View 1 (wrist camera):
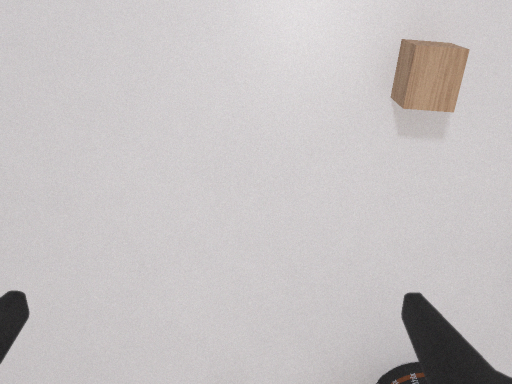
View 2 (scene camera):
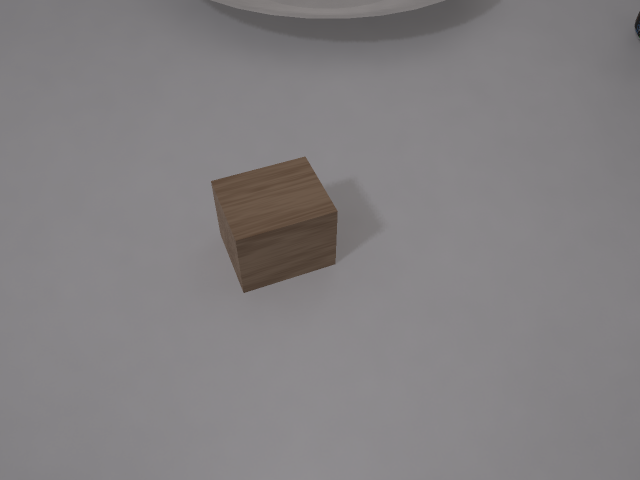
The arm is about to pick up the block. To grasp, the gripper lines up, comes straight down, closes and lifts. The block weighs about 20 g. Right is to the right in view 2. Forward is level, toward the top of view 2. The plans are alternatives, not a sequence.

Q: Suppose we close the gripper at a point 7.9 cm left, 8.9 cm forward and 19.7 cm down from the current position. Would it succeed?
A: Yes

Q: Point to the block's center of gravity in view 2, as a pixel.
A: (274, 223)

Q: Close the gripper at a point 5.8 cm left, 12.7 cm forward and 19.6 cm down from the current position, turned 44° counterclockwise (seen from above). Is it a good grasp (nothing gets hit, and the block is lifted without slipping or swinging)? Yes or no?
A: No

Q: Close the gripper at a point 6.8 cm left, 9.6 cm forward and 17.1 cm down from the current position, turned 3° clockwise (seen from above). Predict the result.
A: The fingers miss it, and close on air.

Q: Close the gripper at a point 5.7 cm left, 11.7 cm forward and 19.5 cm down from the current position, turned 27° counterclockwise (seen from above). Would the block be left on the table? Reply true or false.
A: true

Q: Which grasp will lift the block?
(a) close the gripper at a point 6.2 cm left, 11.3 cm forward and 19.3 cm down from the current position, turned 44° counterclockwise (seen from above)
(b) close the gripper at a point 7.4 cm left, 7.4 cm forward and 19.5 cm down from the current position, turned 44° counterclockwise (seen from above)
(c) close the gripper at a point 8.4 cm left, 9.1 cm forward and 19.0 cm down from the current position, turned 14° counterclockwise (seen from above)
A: (c)

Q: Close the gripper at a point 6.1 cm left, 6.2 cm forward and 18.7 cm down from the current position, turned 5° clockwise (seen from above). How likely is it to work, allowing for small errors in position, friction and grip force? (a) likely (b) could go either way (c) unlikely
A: b

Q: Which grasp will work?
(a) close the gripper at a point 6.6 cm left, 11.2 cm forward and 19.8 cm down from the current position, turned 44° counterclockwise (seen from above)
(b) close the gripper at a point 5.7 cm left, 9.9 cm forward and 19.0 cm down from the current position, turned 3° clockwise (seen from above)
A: (b)
